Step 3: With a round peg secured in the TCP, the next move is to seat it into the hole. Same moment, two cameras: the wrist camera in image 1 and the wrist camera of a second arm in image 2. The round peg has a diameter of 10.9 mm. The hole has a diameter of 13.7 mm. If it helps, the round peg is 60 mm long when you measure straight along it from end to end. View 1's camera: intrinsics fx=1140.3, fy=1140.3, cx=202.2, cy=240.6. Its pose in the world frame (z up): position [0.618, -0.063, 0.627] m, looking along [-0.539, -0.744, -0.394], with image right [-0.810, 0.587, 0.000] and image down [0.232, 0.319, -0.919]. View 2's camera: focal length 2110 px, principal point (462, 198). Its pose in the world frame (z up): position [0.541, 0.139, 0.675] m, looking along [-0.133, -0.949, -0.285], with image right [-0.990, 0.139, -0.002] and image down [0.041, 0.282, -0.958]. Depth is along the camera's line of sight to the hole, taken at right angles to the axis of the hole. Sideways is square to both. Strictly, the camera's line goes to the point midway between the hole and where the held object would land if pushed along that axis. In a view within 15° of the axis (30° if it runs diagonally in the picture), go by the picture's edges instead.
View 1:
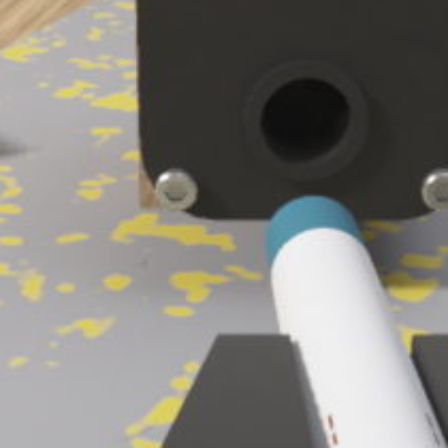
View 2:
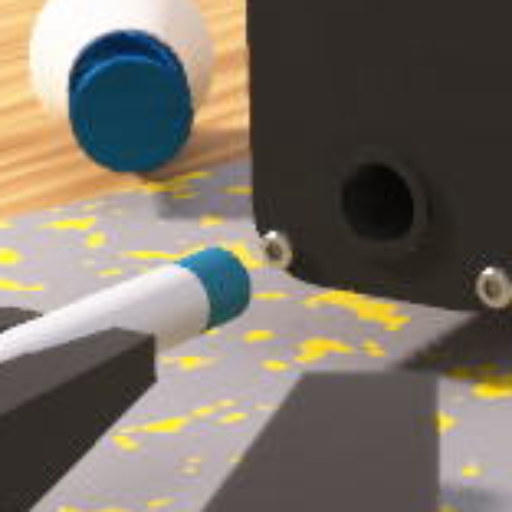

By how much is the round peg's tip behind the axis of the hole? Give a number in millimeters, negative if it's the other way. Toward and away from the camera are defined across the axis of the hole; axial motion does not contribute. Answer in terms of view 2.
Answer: 3.2
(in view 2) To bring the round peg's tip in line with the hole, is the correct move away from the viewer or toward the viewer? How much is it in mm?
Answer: Toward, 3.2 mm
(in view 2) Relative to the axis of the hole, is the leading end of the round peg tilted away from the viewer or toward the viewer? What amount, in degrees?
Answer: Away, 1.9°
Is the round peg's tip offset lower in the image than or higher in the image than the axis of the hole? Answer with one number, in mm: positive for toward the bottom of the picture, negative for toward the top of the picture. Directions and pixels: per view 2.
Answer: 0.0
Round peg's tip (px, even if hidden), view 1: (310, 236)
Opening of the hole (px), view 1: (306, 122)
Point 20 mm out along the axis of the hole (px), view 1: (319, 167)
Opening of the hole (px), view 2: (377, 203)
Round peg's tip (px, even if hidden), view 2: (225, 281)
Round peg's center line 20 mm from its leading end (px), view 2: (144, 317)
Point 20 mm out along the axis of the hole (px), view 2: (311, 237)
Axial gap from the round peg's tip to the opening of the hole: 39.5 mm
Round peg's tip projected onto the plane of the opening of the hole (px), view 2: (362, 211)
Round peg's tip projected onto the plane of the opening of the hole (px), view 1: (287, 133)
